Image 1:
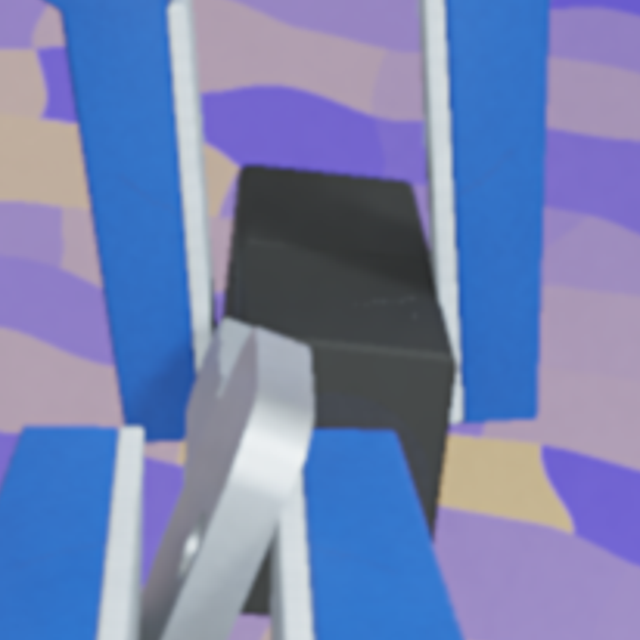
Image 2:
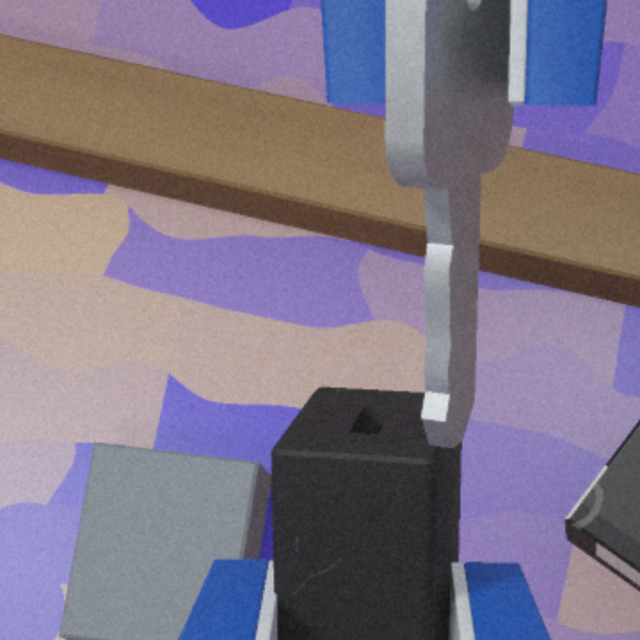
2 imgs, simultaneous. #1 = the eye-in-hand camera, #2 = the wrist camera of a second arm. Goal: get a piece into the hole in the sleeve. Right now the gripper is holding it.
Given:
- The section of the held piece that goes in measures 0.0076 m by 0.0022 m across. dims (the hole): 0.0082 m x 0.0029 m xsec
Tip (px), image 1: (224, 349)
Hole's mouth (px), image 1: (331, 486)
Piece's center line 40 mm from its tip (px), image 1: (219, 565)
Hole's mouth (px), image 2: (371, 420)
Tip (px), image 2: (445, 442)
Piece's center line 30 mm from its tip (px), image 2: (453, 93)
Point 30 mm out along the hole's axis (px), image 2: (372, 94)
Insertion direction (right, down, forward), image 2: [0.00, 0.92, 0.38]
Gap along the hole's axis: 1.4 mm
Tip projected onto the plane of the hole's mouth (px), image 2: (445, 457)
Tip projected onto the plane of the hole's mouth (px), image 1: (224, 343)

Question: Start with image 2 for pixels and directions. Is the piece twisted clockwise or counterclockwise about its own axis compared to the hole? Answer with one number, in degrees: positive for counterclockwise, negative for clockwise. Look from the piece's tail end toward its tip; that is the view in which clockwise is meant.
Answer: -15

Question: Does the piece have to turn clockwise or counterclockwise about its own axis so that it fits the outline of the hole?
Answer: Counterclockwise

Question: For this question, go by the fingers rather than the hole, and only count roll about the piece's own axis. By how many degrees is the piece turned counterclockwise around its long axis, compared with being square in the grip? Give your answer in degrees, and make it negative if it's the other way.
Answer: -20

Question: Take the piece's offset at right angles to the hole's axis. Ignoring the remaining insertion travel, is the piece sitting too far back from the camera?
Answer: No.

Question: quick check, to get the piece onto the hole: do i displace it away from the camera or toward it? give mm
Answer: away from the camera, 10.6 mm

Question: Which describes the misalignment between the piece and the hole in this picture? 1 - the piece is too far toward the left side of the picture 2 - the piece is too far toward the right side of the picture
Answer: 2

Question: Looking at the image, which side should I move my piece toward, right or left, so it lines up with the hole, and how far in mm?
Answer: Left, 6.8 mm

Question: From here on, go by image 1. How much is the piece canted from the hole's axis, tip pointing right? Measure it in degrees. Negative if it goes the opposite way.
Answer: 0

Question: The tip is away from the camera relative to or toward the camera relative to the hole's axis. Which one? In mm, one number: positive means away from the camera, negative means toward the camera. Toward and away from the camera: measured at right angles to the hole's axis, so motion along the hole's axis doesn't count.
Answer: -10.5

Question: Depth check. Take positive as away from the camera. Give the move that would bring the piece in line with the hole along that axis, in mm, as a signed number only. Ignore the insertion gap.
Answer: +10.5
